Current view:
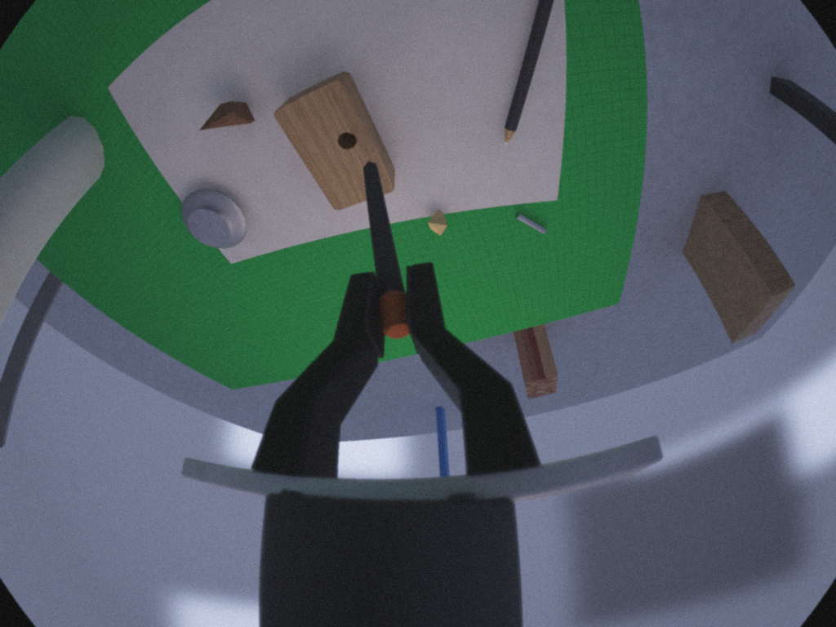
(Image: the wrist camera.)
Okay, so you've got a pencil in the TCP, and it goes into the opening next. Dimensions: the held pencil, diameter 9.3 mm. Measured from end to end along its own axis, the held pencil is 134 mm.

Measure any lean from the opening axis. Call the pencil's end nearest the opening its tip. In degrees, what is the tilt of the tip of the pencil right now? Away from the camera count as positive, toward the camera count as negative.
+7°
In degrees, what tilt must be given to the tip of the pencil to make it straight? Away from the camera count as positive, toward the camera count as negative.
-7°
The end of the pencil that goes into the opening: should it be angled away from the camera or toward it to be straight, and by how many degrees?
Toward the camera, 7°
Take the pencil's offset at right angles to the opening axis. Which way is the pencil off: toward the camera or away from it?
Away from the camera, 7.9 mm.
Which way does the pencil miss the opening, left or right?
right
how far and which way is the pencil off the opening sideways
16.8 mm right
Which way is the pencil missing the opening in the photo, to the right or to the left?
It's missing it to the right.
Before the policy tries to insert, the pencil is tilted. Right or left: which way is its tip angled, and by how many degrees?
Left, 6 degrees
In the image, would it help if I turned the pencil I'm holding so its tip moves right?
Yes
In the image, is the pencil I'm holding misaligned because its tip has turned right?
No
